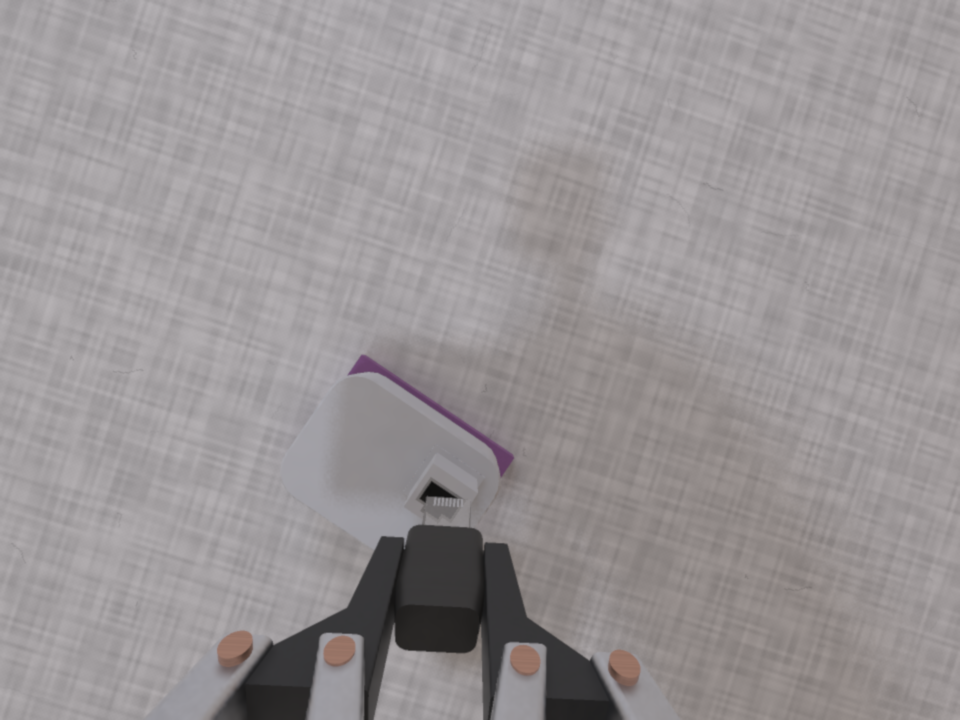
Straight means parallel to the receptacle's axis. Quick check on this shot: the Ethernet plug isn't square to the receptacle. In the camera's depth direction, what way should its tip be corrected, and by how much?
Away from the camera, 14°
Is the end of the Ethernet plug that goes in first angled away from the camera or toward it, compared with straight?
toward
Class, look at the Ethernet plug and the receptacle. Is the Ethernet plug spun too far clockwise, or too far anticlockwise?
anticlockwise
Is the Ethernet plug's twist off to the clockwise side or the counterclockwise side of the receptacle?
counterclockwise
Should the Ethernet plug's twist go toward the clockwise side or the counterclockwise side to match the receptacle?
clockwise
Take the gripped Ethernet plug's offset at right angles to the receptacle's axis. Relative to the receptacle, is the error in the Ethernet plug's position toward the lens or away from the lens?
Toward the lens
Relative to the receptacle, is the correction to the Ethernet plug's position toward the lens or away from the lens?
Away from the lens
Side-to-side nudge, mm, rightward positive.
-2.5 mm
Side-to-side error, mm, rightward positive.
2.5 mm
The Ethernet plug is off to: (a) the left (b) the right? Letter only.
b
